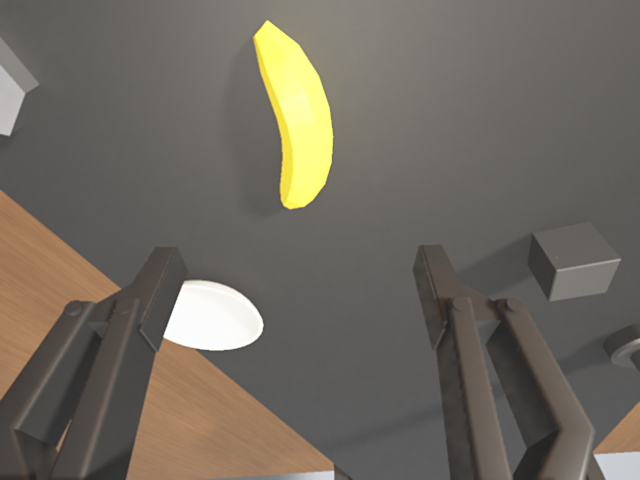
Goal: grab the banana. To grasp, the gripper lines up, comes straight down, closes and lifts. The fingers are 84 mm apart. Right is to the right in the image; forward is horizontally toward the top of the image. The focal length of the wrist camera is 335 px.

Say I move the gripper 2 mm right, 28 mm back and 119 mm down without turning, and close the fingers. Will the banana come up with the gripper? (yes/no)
yes

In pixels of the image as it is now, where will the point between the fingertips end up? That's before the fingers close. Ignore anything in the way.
(312, 154)

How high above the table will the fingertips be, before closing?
11 mm
